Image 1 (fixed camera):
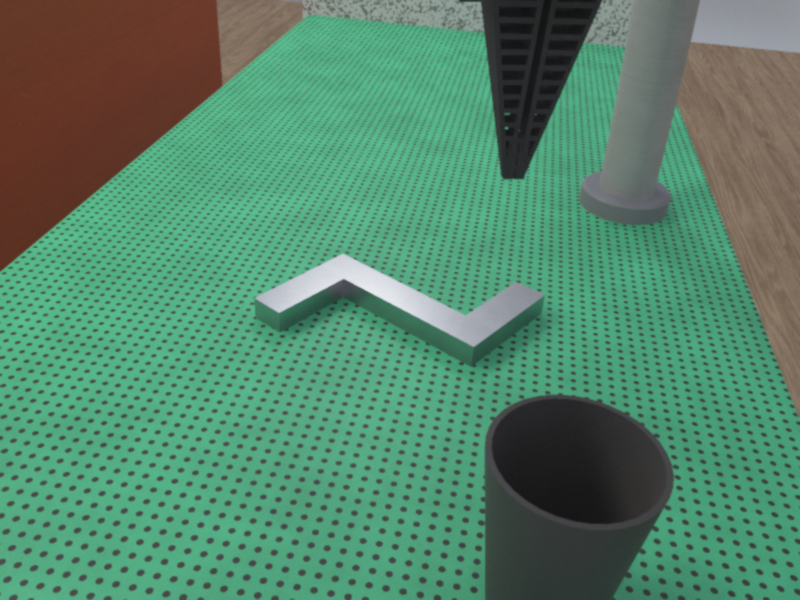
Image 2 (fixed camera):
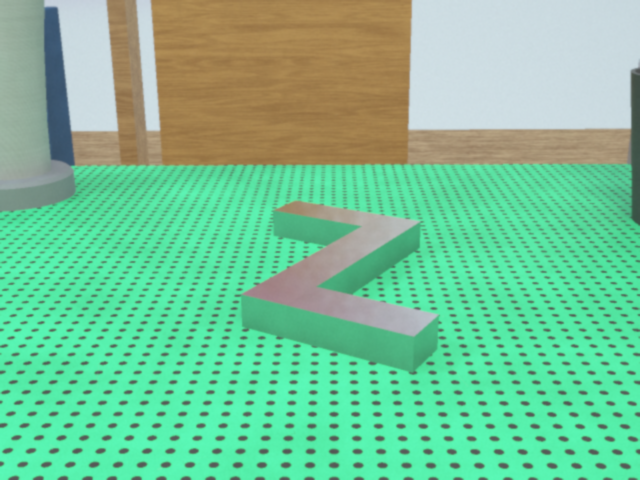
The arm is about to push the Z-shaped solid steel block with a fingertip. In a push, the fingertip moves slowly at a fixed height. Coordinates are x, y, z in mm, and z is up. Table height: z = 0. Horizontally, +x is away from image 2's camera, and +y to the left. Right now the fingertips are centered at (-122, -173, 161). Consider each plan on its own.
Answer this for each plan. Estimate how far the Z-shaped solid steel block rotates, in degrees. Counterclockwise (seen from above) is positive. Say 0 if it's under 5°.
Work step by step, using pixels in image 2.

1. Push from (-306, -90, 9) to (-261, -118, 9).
Center of mass: (341, 268)
Path: (333, 363) to (387, 319)
Looking along the push, its line passes 55 mm right of the center of mass.
Pushing on the right turns it counterclockwise.
Answer: 10

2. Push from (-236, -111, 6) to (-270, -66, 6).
Center of mass: (341, 268)
Path: (369, 304) to (281, 333)
Looking along the push, its line passes 45 mm left of the center of mass.
Pushing on the left turns it clockwise.
Answer: -15

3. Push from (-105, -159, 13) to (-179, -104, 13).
Center of mass: (341, 268)
Path: (430, 217) to (352, 255)
Looking along the push, its line passes 1 mm right of the center of mass.
That leaves almost no lever to turn it.
Answer: 0

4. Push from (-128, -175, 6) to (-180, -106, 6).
Center of mass: (341, 268)
Path: (458, 237) to (356, 266)
Looking along the push, its line passes 3 mm right of the center of mass.
The fingertip meets that side 68° from head-on, so it slides along it, and the force ends up right of the center of mass.
That turns it counterclockwise.
Answer: 12

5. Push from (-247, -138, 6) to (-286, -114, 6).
Center of mass: (341, 268)
Path: (424, 313) to (383, 348)
Looking along the push, its line passes 65 mm left of the center of mass.
Pushing on the left turns it clockwise.
Answer: -11
